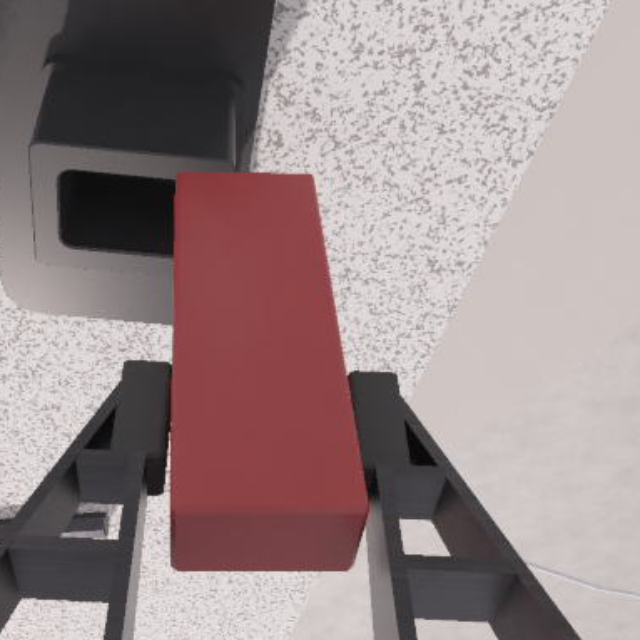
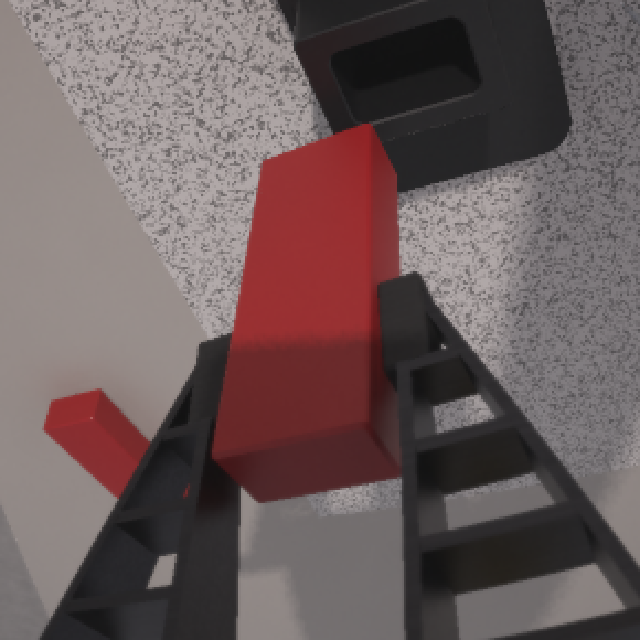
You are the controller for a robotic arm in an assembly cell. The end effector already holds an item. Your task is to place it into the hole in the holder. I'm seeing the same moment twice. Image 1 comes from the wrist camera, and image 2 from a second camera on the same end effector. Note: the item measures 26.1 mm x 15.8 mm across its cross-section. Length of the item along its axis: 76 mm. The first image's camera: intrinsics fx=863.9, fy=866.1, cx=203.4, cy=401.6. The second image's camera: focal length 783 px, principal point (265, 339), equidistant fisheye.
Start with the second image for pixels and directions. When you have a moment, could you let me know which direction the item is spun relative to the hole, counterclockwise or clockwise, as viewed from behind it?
Counterclockwise
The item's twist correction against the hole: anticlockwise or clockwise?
The twist correction is clockwise.
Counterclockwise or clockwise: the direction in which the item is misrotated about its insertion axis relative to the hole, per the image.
counterclockwise
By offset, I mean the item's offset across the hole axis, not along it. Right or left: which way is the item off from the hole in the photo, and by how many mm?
Left, 18.3 mm
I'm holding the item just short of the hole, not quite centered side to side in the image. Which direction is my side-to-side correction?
Rightward.
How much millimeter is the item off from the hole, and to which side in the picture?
18.3 mm to the left
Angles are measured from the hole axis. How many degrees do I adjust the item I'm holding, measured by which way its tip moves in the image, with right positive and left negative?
-2°
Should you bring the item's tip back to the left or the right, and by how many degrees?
The left, 2°
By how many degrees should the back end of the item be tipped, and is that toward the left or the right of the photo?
2°, toward the right.
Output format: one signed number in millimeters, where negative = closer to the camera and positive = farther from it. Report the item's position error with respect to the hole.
17.2
